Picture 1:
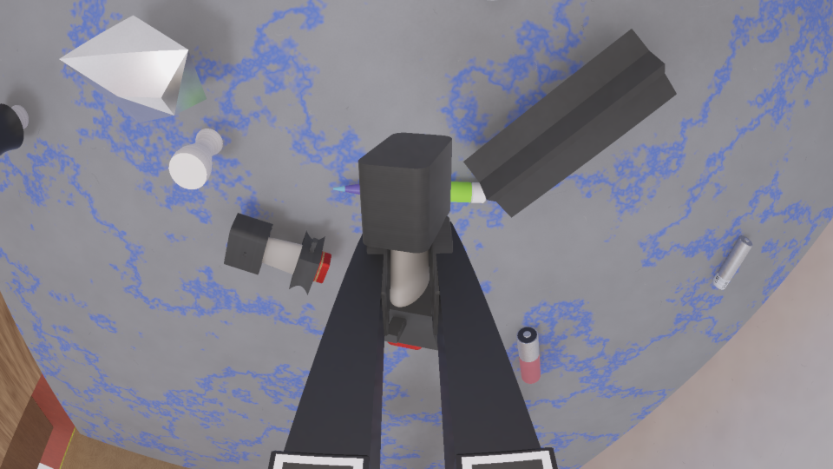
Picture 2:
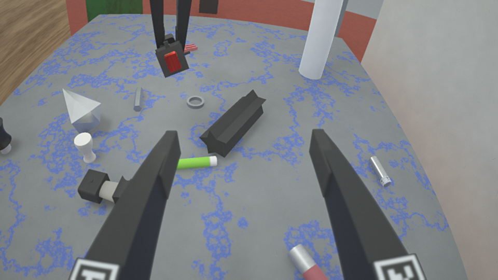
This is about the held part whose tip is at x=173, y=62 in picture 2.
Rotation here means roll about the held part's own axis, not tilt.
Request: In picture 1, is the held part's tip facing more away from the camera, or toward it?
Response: away
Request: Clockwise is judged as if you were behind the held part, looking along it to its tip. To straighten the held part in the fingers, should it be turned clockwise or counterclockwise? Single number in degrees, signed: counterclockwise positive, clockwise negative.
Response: 18
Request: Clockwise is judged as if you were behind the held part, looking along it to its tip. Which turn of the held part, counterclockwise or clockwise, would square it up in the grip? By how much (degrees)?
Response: counterclockwise, 18 deg
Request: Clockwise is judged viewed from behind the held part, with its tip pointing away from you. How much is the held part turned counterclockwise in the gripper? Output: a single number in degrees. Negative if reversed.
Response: -18
